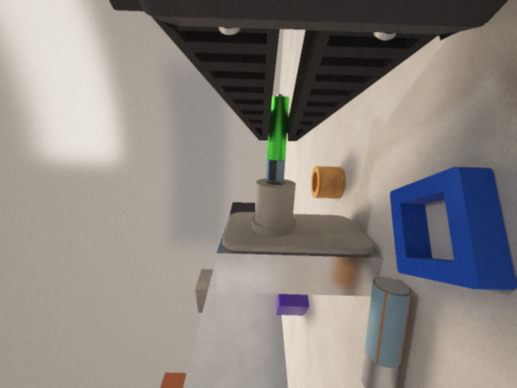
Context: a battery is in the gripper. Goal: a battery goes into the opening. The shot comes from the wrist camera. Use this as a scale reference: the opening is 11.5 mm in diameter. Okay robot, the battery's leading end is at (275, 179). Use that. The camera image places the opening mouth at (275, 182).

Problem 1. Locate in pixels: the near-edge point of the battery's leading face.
(274, 182)
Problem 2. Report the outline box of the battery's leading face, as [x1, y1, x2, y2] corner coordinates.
[266, 177, 283, 182]
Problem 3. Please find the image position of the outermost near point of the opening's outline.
(275, 185)
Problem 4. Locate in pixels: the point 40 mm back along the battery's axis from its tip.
(279, 105)
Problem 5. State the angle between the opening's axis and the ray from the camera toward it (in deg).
75.6°
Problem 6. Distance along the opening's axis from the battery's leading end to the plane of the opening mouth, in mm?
1.4 mm
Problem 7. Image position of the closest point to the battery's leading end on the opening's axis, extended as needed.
(276, 180)
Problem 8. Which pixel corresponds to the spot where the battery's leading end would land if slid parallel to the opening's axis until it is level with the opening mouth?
(274, 182)
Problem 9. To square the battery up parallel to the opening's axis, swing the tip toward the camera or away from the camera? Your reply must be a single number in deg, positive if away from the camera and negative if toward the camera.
0.0
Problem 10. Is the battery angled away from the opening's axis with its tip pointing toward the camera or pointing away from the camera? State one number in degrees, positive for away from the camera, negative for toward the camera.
0.0
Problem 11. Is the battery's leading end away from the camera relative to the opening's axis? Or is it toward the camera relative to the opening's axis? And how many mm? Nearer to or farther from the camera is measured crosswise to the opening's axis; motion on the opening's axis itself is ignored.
Hard to tell from this view: probably between 6.0 mm toward and 4.0 mm away. I'd look again from closer, or from another side.
